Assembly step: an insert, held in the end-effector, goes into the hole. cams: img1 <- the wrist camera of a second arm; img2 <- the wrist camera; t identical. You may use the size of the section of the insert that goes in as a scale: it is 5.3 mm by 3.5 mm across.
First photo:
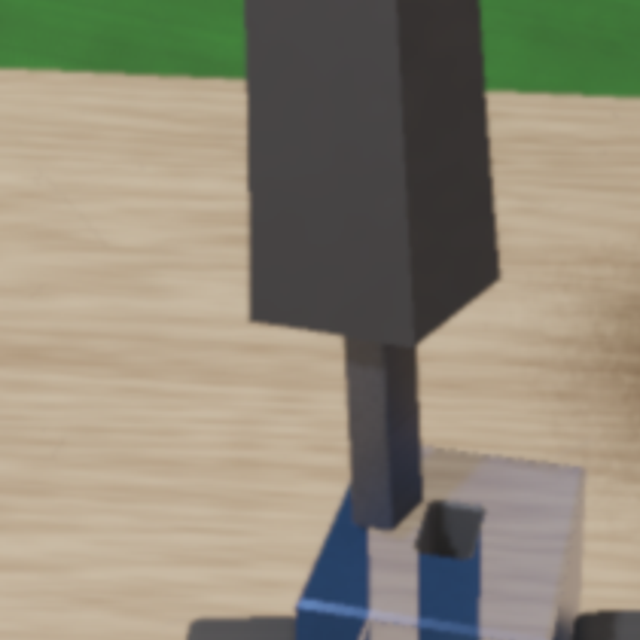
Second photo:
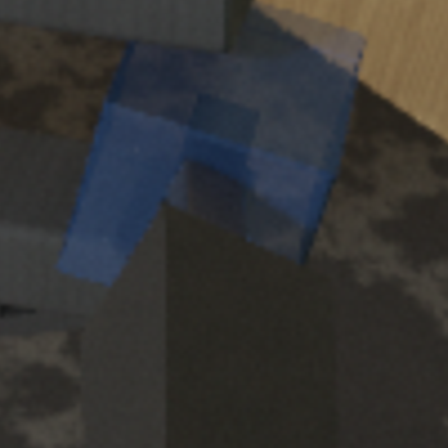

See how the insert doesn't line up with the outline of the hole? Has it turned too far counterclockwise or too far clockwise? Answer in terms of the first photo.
clockwise

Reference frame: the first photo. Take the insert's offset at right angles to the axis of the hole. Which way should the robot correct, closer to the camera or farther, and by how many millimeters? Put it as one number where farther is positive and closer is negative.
-1.0 mm

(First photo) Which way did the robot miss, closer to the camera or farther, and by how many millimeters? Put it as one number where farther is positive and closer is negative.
+1.0 mm

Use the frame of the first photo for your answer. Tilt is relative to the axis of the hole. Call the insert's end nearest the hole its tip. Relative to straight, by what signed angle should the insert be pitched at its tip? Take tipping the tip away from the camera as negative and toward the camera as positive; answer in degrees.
-10°

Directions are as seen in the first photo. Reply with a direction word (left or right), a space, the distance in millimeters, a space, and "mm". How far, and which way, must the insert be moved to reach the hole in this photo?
right 4.6 mm

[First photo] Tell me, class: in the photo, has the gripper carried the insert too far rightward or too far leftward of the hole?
It has carried it too far leftward.

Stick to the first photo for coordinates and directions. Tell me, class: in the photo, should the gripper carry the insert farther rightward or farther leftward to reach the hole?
It should carry it farther rightward.

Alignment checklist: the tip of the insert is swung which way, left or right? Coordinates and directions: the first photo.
right

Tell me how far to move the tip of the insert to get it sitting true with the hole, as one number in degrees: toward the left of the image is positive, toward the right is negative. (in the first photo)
2°

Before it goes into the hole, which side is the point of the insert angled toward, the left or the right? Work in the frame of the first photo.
It's angled toward the right.
